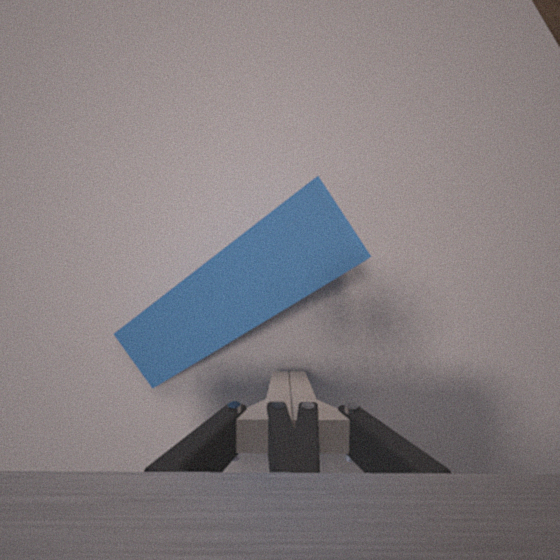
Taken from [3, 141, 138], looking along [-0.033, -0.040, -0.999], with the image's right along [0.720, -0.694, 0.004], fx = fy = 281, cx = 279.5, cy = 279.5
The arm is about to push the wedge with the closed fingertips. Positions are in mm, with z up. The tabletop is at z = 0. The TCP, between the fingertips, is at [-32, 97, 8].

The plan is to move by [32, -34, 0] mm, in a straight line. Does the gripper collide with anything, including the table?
No
